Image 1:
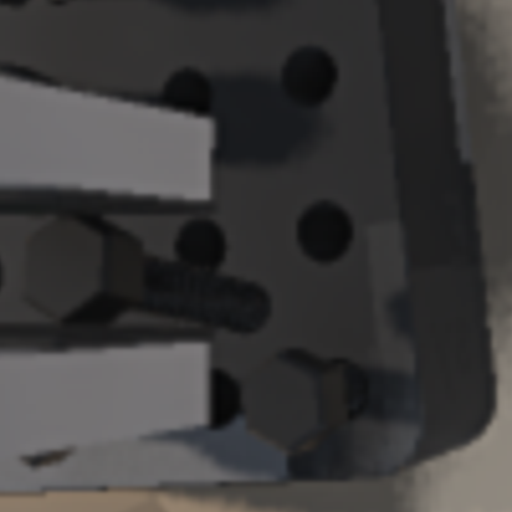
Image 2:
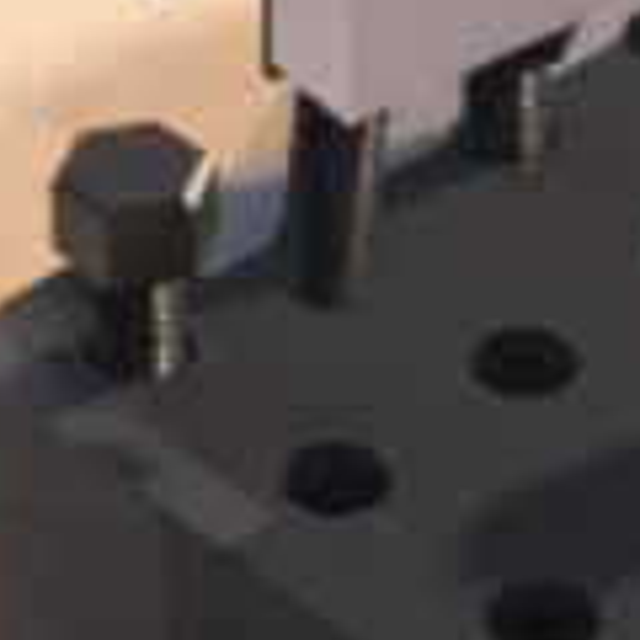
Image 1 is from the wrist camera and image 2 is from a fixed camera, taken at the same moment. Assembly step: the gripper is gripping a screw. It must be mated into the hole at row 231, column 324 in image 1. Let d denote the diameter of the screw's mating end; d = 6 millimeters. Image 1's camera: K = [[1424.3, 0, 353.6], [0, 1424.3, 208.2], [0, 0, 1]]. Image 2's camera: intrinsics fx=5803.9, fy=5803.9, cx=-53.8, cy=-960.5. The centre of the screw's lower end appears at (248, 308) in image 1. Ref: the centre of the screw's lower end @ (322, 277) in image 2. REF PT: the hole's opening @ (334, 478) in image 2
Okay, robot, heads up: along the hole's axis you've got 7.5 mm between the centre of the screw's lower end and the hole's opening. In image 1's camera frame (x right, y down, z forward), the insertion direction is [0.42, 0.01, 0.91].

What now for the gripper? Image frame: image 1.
Tilt the screw's tail end 9° toward the bottom of the picture, pivoting on its tip. Shift the screw 8.0 mm toward the top of the picture and 6.0 mm toward the viewer. Then slide it straight in.
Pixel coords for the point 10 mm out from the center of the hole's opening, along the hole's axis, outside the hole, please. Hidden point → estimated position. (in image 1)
(282, 231)
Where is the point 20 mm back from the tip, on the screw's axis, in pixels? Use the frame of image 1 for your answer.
(147, 285)
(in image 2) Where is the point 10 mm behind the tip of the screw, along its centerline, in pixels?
(335, 159)
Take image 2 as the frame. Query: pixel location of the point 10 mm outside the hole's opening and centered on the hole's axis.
(331, 346)
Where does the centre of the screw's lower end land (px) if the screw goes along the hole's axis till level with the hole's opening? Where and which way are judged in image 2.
(325, 374)
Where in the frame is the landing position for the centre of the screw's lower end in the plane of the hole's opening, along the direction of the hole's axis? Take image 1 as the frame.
(280, 305)
